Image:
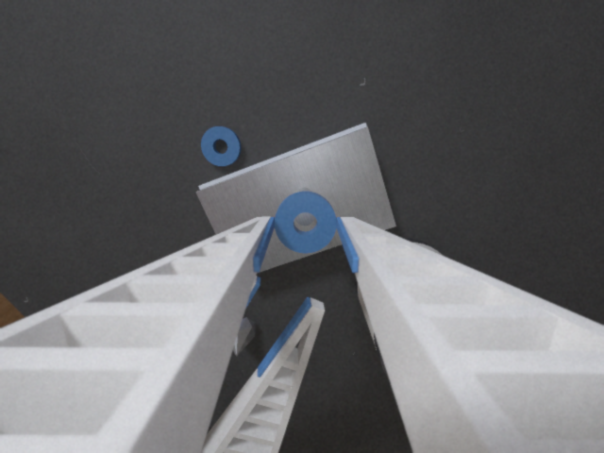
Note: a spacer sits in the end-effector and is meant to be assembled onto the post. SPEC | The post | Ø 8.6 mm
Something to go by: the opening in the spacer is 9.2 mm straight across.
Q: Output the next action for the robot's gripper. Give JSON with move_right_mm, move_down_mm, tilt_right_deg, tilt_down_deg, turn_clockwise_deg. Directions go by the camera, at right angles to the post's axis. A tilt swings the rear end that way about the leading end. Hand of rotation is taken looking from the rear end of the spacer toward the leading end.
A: {"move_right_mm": -0.2, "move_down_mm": 0.1, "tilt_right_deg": 0, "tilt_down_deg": 0, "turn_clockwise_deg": 0}
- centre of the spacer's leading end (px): [305, 220]
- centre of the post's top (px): [304, 216]
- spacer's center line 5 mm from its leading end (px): [305, 224]
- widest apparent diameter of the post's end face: 20 px
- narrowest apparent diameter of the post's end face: 19 px
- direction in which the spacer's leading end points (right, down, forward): [0.01, -0.29, 0.96]
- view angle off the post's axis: 14.7°
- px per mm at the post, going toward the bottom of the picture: 2.3
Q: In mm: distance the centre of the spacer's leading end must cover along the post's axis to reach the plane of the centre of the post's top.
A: Can't tell exactly when looking along the axis: roughly 5 to 18 mm. A look from the side would settle it.
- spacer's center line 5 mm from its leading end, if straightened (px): [305, 224]
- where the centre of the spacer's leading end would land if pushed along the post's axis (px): [305, 215]
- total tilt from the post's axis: 0.0°
